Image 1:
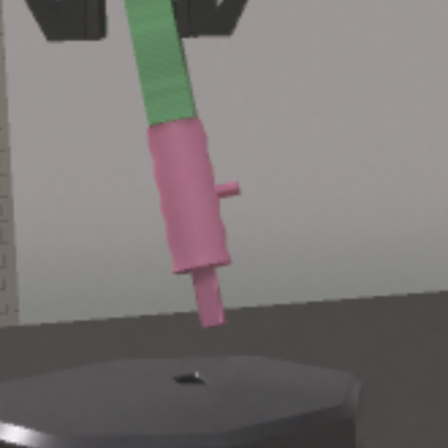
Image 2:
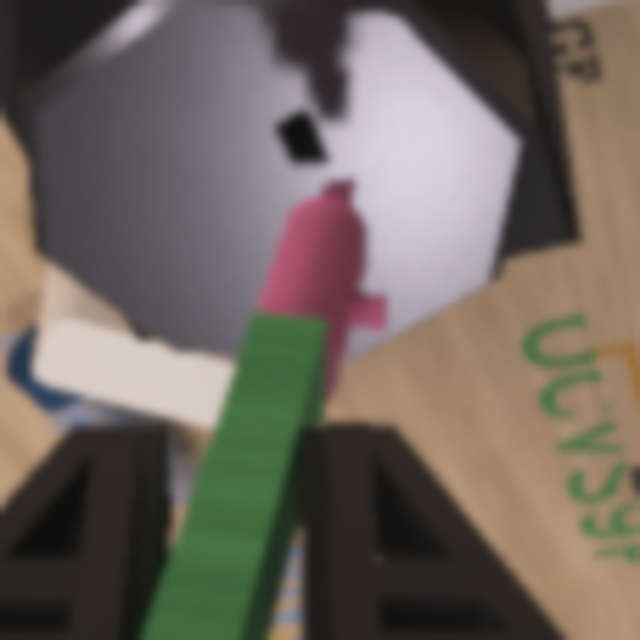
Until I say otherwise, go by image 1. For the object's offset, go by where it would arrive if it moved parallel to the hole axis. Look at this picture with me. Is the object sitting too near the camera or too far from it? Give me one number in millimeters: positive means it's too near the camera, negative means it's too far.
+1.5 mm

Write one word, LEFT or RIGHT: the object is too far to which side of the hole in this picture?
RIGHT

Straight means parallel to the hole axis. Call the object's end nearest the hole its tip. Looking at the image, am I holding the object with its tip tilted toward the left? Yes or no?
No

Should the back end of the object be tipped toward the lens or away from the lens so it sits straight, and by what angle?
Toward the lens, 13°

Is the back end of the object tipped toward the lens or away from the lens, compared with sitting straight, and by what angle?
Away from the lens, 13°

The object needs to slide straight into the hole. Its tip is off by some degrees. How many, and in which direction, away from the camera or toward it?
13 degrees, toward the camera.
